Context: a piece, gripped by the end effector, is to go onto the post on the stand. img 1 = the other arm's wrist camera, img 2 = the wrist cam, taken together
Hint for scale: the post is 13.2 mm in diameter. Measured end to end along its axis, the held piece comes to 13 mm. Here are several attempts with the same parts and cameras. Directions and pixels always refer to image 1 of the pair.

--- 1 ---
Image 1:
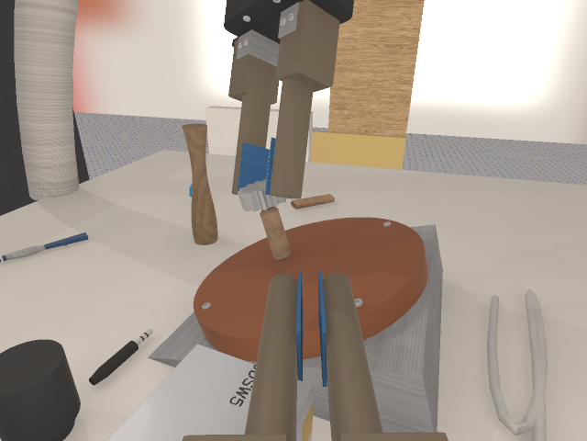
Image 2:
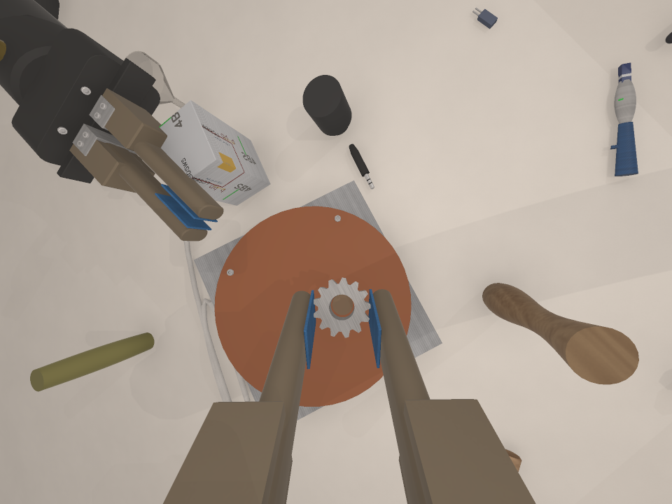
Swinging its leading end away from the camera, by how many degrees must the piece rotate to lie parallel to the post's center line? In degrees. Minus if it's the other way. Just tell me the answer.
-2

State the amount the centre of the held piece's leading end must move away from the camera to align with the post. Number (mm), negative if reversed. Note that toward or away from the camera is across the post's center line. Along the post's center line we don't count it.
0
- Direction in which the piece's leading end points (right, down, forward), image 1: [0.23, 0.92, 0.33]

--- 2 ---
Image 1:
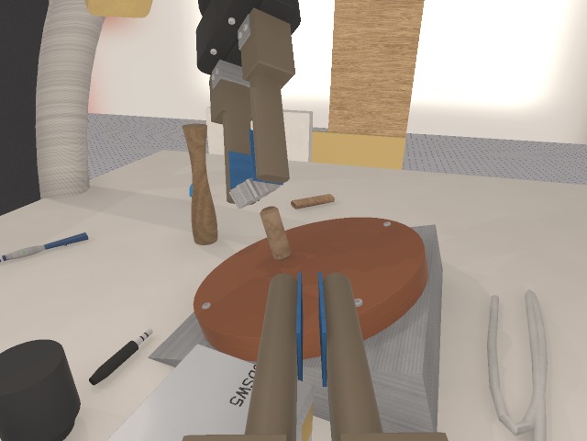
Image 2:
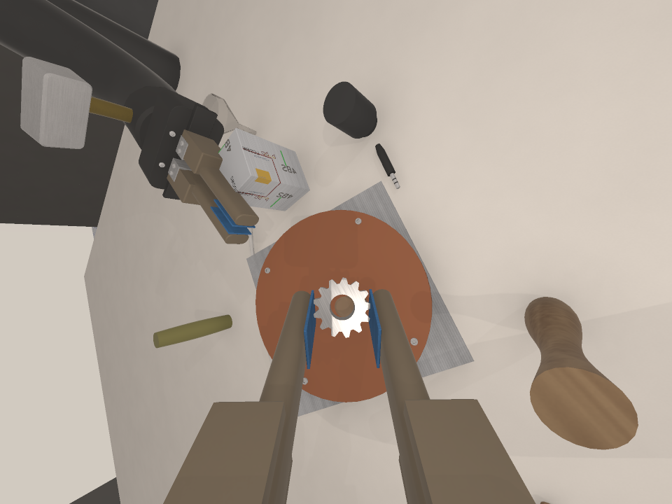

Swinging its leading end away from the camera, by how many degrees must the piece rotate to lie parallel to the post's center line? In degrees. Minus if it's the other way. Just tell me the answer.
17

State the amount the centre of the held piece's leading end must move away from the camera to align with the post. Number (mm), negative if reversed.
-1
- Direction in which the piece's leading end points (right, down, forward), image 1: [0.48, 0.88, 0.03]

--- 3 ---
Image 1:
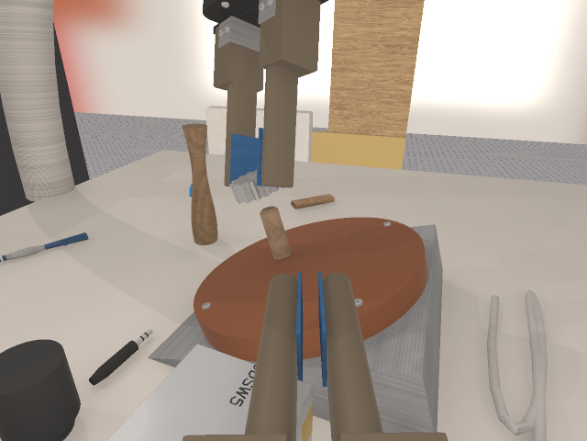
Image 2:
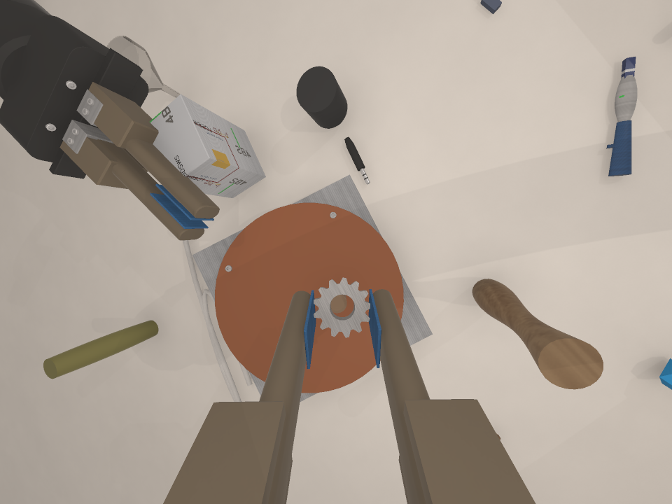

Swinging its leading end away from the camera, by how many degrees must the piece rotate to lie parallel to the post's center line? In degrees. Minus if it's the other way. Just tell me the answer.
-3

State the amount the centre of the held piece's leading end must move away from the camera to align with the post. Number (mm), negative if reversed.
-2
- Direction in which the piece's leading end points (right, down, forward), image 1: [0.32, 0.88, 0.35]
